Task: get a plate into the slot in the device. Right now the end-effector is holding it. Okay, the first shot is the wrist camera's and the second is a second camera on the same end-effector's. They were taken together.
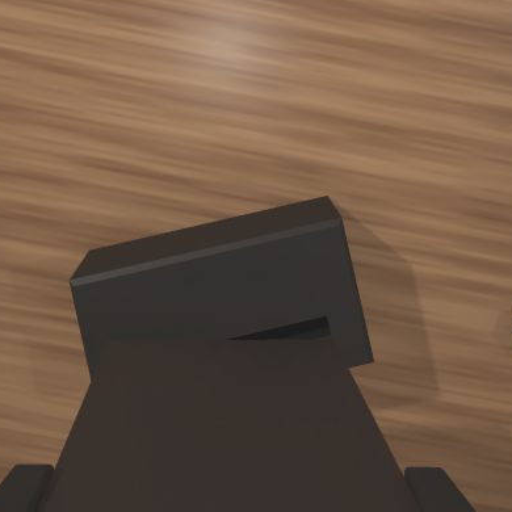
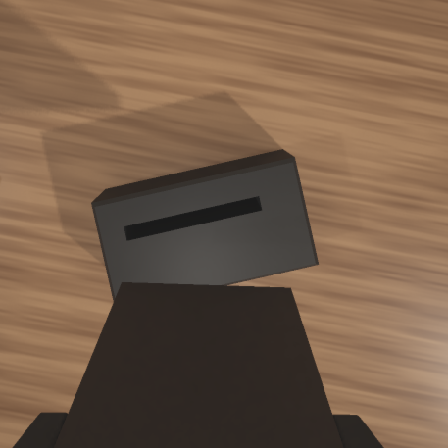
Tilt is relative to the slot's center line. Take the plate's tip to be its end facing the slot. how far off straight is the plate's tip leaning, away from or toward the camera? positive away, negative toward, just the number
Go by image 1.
+6°
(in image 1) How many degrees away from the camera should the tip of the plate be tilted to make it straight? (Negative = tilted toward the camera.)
-6°
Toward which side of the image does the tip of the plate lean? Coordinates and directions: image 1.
Left
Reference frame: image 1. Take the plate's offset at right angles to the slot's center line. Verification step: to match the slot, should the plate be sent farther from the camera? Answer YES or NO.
YES
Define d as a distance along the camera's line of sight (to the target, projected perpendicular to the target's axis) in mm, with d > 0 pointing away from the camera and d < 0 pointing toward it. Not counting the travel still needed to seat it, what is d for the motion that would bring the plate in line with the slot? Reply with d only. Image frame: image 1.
17.4
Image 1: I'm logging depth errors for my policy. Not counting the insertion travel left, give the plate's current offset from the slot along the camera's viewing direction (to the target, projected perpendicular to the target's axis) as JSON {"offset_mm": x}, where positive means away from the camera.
{"offset_mm": -17.4}
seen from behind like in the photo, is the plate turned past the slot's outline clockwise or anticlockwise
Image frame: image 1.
clockwise
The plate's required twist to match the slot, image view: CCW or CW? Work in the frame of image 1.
CCW
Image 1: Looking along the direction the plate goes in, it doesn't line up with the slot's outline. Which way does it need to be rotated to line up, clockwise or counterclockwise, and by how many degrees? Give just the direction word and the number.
counterclockwise 14
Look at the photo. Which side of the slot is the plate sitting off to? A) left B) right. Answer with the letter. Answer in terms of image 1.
A
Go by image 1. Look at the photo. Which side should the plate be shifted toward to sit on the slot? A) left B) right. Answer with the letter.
B
